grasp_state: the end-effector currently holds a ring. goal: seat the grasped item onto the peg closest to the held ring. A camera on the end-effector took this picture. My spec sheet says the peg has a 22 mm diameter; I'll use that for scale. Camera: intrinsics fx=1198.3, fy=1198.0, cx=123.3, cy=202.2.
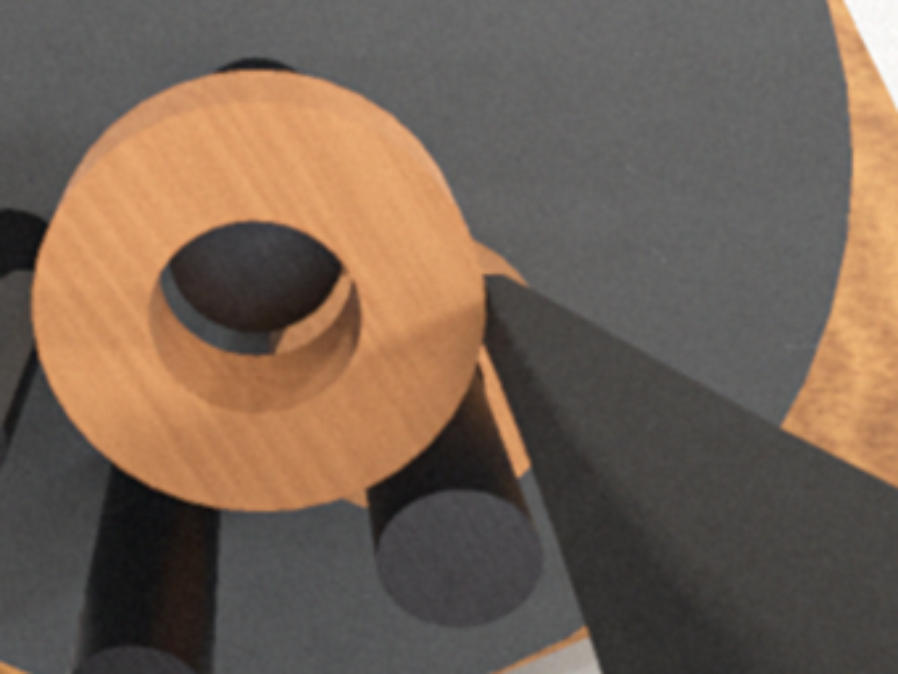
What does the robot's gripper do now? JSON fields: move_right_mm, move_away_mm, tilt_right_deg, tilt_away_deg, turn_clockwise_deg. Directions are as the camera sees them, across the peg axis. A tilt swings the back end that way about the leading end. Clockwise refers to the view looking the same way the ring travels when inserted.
{"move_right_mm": 0.1, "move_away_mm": -0.2, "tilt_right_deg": 0, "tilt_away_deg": 0, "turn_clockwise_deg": 0}
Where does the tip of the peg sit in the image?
(255, 253)
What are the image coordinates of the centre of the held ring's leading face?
(254, 269)
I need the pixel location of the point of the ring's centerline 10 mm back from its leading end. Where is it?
(254, 304)
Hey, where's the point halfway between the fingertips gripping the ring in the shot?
(254, 294)
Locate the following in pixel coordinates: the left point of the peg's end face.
(167, 253)
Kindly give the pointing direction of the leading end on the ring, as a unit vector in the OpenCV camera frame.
[0.10, -0.34, 0.93]
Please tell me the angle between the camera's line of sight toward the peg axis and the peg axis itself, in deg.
22°
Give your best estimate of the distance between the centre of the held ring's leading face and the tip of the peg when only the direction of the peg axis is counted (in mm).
4.5 mm
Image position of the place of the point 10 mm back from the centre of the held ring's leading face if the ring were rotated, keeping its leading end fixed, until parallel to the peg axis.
(254, 303)
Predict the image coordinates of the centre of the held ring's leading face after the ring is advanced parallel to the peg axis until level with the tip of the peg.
(254, 255)
